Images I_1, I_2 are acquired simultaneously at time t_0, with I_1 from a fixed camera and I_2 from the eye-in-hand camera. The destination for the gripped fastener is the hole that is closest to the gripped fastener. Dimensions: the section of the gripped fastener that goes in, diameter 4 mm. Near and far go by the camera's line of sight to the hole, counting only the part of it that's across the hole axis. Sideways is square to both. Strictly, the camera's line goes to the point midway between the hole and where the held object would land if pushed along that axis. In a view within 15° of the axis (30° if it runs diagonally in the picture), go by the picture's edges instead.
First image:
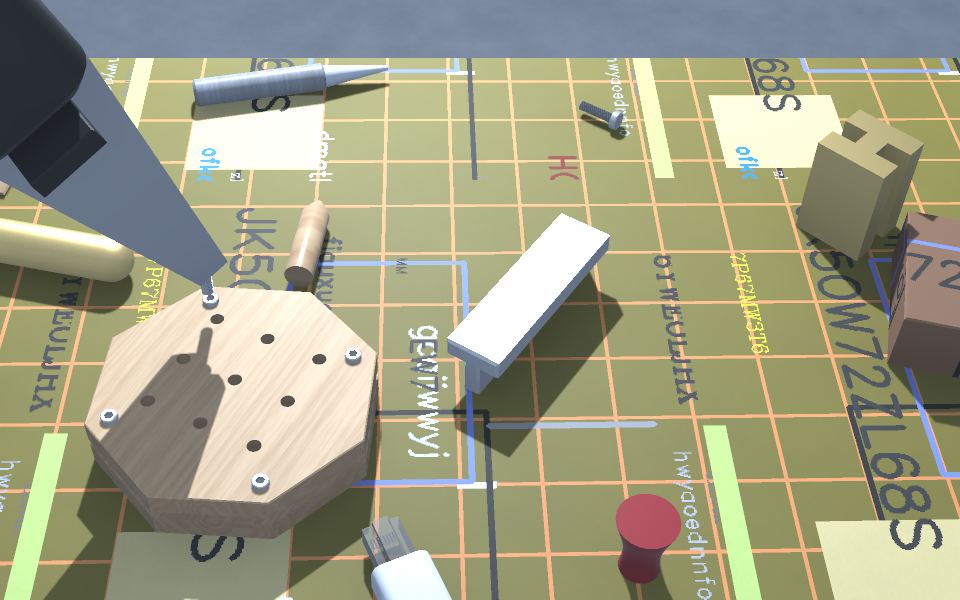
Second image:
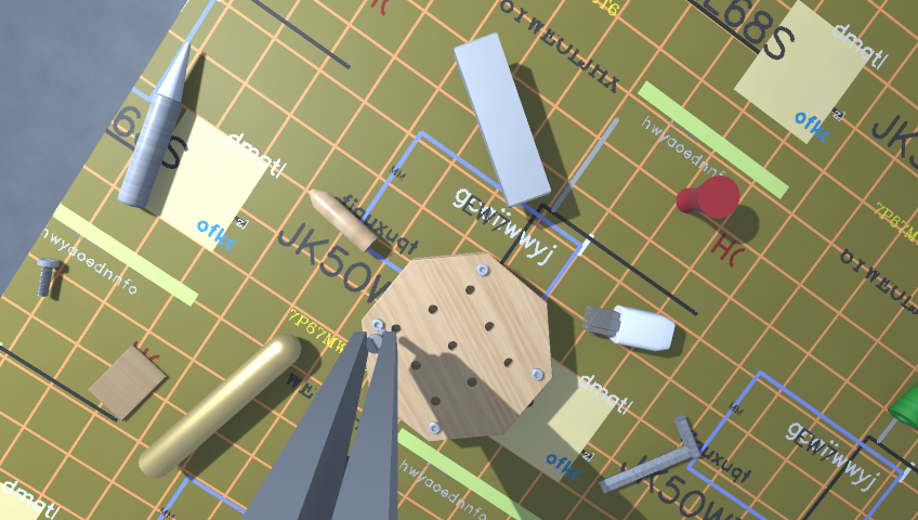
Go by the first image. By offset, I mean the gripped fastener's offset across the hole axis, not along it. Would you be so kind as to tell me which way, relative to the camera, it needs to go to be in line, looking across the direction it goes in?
Toward the camera
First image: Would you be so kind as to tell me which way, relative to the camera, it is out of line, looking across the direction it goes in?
Away from the camera
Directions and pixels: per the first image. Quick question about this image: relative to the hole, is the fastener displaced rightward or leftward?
It's displaced leftward.
